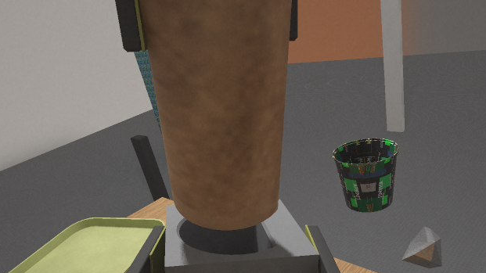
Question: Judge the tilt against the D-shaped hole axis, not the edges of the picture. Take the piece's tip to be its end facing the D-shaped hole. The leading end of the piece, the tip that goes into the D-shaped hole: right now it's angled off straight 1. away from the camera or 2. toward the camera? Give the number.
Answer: 1
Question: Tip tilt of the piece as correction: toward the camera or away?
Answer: As correction, the tip should be tilted 19° toward the camera.
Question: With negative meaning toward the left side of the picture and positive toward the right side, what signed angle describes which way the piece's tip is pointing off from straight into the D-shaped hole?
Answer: +2°
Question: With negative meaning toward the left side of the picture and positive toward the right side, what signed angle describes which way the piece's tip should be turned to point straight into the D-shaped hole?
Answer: -2°
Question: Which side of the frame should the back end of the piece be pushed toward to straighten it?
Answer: Right
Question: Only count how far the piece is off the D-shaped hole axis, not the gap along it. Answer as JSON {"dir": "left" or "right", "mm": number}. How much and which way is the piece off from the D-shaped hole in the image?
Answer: {"dir": "left", "mm": 1.8}
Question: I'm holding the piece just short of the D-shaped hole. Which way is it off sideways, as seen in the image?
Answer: Left.
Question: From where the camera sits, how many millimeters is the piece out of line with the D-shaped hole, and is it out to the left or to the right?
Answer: 1.8 mm, to the left
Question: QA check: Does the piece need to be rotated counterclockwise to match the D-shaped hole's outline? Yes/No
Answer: No
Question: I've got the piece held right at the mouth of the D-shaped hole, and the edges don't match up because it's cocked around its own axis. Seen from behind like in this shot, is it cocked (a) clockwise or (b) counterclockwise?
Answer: b
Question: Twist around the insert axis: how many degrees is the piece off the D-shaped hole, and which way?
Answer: 16°, counterclockwise
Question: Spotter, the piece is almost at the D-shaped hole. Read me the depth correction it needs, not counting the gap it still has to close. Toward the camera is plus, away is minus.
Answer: -1.4 mm
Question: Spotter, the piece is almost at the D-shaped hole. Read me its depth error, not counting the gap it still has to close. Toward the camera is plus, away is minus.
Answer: +1.4 mm
